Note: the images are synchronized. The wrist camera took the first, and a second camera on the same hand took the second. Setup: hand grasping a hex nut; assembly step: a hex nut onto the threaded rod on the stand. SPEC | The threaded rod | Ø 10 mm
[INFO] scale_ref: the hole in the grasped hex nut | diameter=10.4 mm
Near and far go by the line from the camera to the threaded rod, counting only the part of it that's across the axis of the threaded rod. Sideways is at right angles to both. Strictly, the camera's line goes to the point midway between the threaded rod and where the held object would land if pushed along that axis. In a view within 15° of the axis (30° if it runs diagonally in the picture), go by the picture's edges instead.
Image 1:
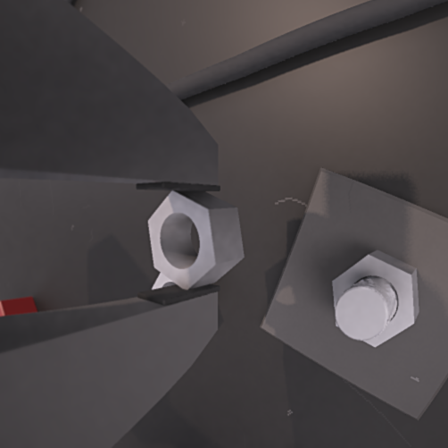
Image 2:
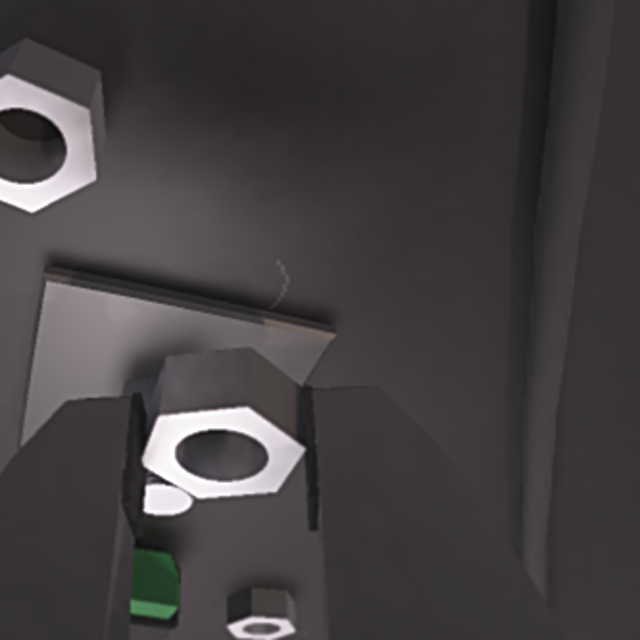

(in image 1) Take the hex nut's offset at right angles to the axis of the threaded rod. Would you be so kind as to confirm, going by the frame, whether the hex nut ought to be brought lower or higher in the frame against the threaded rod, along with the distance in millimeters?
Lower, 22.4 mm

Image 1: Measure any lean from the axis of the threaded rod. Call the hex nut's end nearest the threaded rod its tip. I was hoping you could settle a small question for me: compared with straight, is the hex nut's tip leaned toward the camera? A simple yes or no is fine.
Yes

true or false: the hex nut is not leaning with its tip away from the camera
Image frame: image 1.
true

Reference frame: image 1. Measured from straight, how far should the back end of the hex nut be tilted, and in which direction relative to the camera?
3°, toward the camera

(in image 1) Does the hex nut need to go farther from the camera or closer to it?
Closer to the camera, by 23.3 mm.
